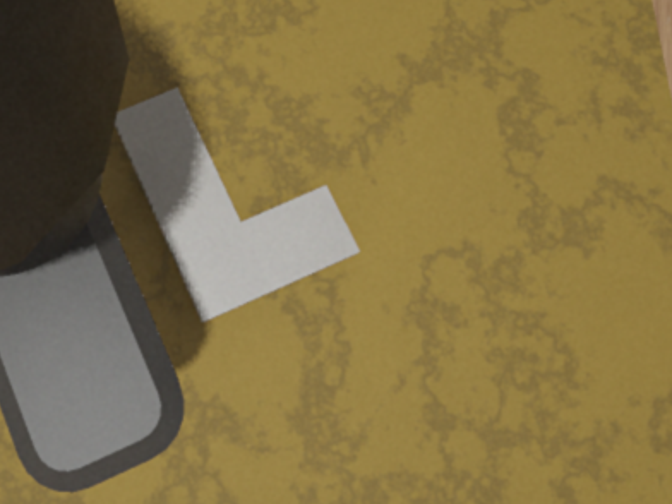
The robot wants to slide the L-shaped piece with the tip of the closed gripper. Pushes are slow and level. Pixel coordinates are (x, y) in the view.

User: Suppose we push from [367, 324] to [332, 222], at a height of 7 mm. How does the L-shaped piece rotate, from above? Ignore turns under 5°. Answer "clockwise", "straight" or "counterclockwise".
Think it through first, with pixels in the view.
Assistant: In the view, it goes mostly up.
The center of mass is at [220, 213].
The push's line passes right of the center of mass.
Pushing up, right of the center of mass, turns it counterclockwise.
Answer: counterclockwise
